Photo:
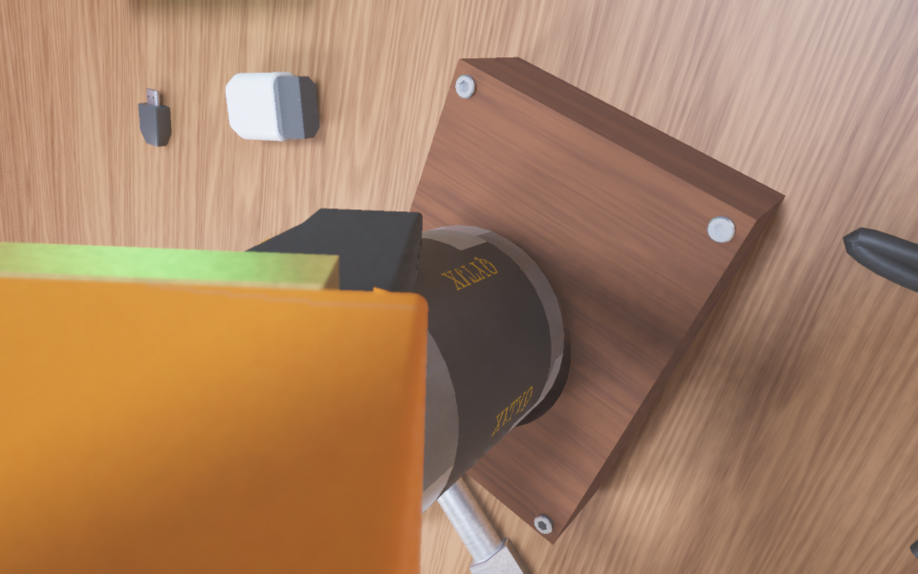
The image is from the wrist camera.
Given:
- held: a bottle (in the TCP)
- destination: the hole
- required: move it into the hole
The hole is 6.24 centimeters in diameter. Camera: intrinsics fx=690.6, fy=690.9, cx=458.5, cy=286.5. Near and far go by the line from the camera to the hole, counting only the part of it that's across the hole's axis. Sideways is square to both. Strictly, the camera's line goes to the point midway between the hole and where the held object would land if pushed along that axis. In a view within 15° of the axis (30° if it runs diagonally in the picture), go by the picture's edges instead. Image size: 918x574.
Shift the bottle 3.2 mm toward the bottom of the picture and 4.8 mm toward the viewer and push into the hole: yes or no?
No. That move goes the wrong way. Tilt the bottle's rear end 9° away from the viewer, pivoting on its leading end. Move the bottle 3.2 mm toward the bottom of the picture and 4.8 mm away from the viewer. Then guide it straight in.
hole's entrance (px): [478, 333]
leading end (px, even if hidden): [468, 326]
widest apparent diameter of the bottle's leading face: 191 px
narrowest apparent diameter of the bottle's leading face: 163 px
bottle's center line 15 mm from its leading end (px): [443, 340]
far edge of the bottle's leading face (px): [402, 364]
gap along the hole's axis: 8.0 mm
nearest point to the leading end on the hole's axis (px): [463, 342]
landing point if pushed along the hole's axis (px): [483, 317]
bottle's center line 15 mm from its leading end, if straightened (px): [438, 343]
